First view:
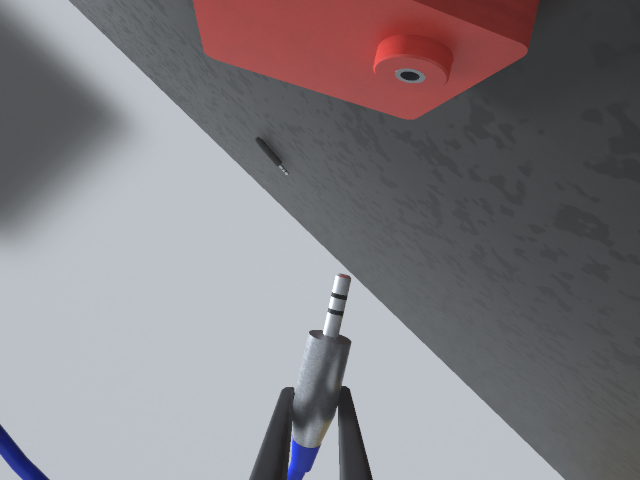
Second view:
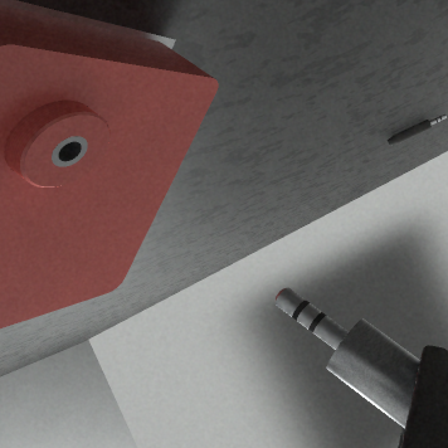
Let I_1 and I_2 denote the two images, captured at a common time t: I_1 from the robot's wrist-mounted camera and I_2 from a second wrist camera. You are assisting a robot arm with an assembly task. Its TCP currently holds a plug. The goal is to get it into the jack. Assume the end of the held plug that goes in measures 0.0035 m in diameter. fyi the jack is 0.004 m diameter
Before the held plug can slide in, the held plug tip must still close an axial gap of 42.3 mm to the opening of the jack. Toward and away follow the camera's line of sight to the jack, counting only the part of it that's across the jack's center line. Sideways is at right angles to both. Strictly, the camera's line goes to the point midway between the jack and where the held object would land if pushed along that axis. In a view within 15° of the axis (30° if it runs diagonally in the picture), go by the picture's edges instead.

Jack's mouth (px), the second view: x=70, y=151
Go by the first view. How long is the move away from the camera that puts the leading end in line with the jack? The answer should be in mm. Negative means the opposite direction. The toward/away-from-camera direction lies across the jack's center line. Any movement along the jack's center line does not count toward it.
-6.0
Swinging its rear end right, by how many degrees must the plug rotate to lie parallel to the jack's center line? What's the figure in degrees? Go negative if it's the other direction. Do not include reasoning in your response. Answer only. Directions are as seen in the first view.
0
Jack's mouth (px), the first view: x=410, y=75
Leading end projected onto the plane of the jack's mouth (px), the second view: x=101, y=160
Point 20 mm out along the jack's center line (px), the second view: x=156, y=216
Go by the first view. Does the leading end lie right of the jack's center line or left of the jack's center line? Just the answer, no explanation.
Left
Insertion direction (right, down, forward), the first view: [0.22, -0.98, -0.02]
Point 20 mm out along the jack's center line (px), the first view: x=387, y=173
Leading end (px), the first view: x=344, y=274
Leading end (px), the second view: x=279, y=294
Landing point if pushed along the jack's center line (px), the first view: x=386, y=84
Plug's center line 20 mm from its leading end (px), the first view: x=324, y=363
